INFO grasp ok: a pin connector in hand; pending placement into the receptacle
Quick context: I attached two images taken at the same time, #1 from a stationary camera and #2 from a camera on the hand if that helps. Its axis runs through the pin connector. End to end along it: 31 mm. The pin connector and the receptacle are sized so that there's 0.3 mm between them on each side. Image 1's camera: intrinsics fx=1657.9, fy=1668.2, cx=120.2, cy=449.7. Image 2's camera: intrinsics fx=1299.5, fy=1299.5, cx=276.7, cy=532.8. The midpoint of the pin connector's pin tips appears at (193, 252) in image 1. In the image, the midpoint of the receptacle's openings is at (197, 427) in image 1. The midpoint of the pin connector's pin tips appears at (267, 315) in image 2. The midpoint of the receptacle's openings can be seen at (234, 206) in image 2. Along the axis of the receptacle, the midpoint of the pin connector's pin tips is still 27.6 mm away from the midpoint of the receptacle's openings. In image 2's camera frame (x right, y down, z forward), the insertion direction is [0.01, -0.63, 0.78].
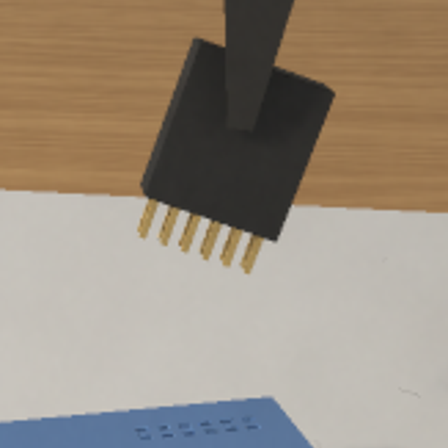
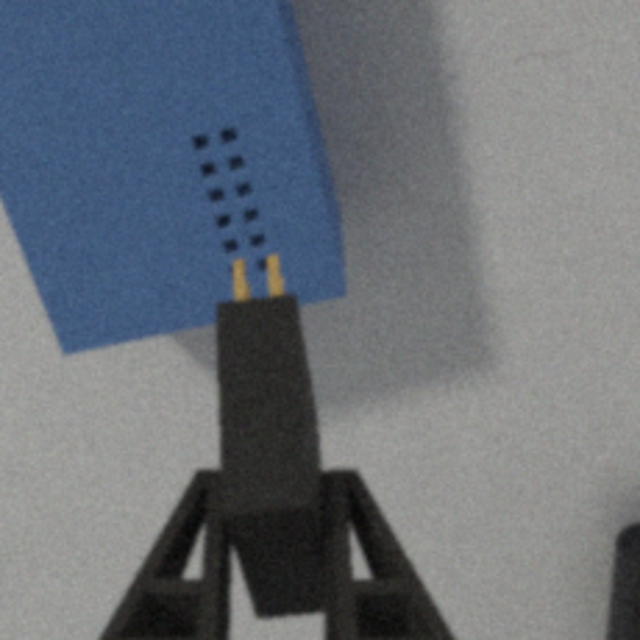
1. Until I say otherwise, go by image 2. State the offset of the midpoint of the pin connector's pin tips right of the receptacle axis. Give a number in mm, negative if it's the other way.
+4.5
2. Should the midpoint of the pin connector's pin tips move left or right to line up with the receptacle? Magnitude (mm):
4.5 mm left
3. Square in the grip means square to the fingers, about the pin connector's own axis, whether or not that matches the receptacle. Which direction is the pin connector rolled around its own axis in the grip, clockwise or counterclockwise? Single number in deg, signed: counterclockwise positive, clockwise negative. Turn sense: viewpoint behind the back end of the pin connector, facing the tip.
+7
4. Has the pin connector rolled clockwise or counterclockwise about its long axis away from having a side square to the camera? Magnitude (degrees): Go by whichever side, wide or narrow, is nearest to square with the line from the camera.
5° counterclockwise
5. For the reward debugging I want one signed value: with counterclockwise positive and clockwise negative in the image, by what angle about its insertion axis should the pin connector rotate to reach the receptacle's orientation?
6°
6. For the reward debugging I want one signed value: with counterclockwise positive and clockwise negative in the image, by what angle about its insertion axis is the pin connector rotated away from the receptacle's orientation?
-6°
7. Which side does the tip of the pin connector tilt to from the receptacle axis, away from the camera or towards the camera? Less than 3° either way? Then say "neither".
towards
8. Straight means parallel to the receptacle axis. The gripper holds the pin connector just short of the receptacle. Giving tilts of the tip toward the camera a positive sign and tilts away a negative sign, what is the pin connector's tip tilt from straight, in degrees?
+21°
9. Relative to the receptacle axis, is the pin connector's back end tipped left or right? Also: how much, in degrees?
5° right
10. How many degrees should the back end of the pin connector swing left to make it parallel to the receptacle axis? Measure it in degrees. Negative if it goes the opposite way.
+5
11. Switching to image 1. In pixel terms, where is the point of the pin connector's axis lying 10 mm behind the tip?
(215, 192)
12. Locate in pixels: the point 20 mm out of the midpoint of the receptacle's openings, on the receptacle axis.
(196, 307)
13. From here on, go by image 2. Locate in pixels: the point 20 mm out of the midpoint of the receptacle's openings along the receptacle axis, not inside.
(227, 284)
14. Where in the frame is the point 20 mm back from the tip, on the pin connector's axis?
(276, 473)
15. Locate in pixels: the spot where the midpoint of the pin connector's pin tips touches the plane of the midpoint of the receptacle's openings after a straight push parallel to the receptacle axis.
(271, 203)
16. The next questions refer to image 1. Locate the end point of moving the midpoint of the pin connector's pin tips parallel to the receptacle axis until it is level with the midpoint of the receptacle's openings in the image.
(195, 417)
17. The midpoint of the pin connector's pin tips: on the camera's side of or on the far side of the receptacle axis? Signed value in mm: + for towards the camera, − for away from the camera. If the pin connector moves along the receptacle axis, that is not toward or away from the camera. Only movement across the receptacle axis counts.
-4.6
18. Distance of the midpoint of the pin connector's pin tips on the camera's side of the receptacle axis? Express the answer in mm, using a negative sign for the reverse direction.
-4.6
